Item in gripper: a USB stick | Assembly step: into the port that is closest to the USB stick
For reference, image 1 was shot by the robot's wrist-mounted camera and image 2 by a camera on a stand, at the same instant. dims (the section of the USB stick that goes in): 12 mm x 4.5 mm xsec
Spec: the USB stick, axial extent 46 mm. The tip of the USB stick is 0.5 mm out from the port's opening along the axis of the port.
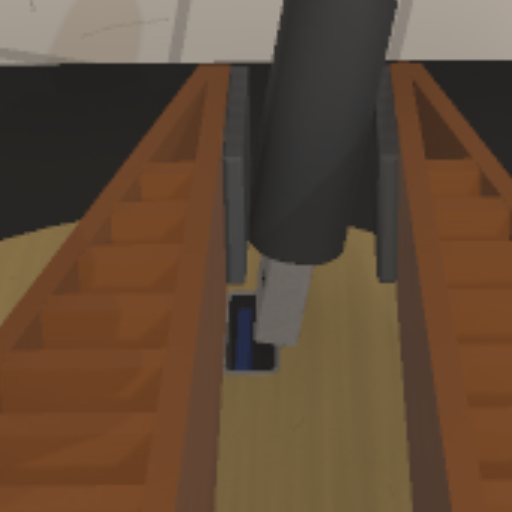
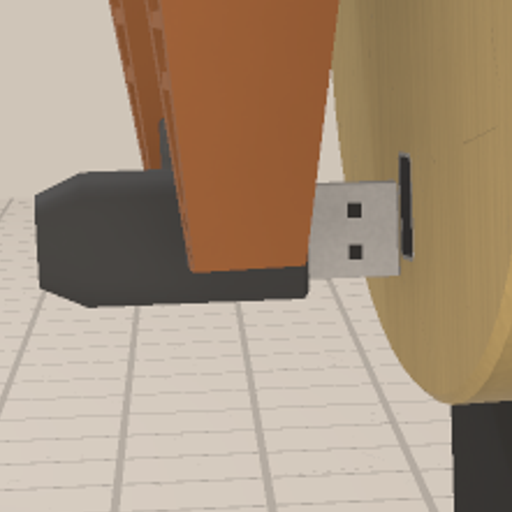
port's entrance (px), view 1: (251, 331)
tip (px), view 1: (276, 309)
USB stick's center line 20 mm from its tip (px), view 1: (307, 154)
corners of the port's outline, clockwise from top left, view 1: (230, 294), (277, 294), (275, 370), (224, 371)
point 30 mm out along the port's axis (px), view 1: (245, 85)
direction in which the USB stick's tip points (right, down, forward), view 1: [-0.18, 0.91, 0.39]
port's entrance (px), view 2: (406, 206)
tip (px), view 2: (397, 227)
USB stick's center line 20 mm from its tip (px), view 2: (243, 233)
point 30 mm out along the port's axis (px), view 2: (176, 220)
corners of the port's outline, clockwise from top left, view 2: (399, 155), (409, 157), (413, 257), (402, 254)
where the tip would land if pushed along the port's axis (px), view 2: (401, 227)
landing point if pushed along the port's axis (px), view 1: (276, 313)

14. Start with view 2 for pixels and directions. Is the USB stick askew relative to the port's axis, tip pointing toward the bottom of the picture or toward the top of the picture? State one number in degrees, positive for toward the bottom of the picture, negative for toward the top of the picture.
1

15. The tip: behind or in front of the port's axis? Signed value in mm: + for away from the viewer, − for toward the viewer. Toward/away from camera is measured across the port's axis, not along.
2.8

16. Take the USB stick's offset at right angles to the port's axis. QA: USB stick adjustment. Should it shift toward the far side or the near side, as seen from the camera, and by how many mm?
Near side, 2.8 mm

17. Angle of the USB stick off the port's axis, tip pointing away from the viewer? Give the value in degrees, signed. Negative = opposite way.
-10

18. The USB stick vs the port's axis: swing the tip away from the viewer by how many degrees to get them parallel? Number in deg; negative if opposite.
10
